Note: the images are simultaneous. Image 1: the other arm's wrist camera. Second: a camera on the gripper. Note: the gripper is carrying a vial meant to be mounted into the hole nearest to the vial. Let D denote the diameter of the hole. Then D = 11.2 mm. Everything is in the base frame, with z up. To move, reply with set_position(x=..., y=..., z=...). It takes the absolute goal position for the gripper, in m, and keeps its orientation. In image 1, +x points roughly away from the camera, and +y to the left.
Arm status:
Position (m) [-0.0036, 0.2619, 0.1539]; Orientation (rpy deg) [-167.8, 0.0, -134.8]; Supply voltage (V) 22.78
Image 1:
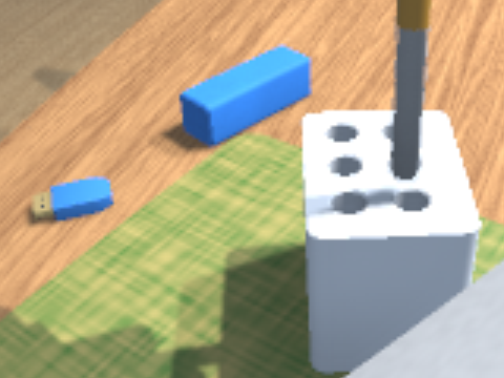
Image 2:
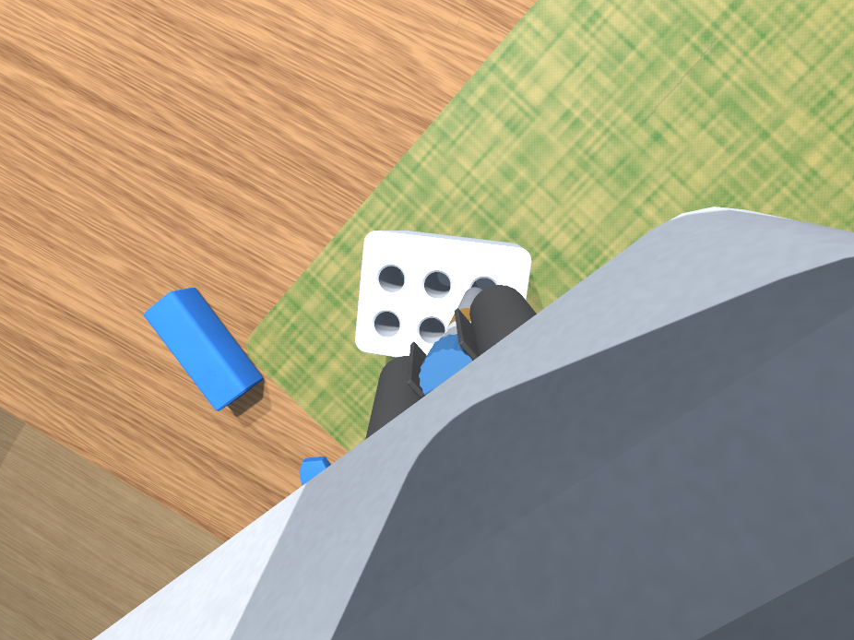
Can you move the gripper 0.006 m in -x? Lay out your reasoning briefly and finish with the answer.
Now at [-0.0036, 0.2619, 0.1539]
Move by [-0.0060, 0.0000, 0.0000]
x: -0.0036 - 0.0060 = -0.0096
y: 0.2619 + 0.0000 = 0.2619
z: 0.1539 + 0.0000 = 0.1539
=> set_position(x=-0.0096, y=0.2619, z=0.1539)

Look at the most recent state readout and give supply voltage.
22.78 V
